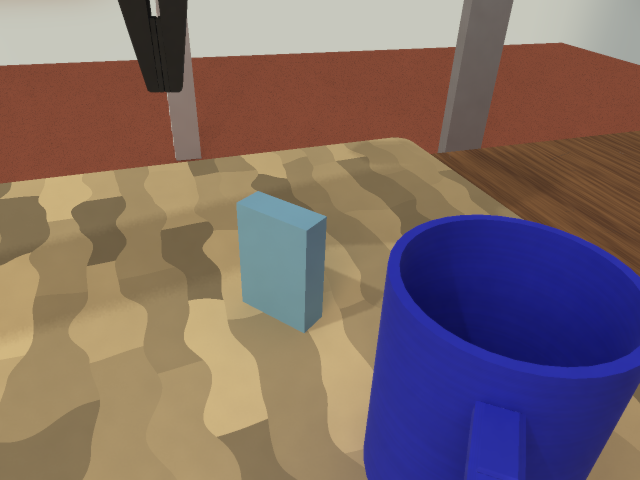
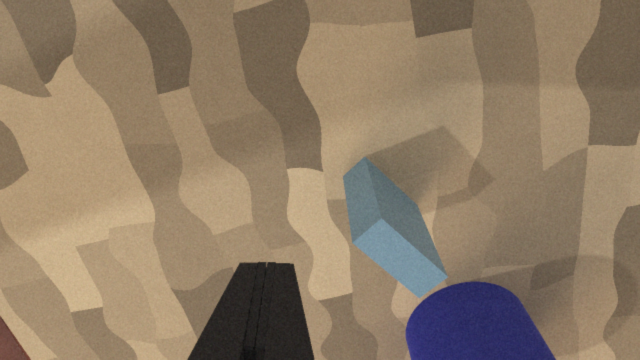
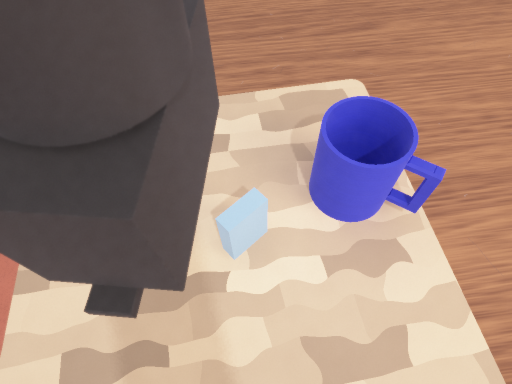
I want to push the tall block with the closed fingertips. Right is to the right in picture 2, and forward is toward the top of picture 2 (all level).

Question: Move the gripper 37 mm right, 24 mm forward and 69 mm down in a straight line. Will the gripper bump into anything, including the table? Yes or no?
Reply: No
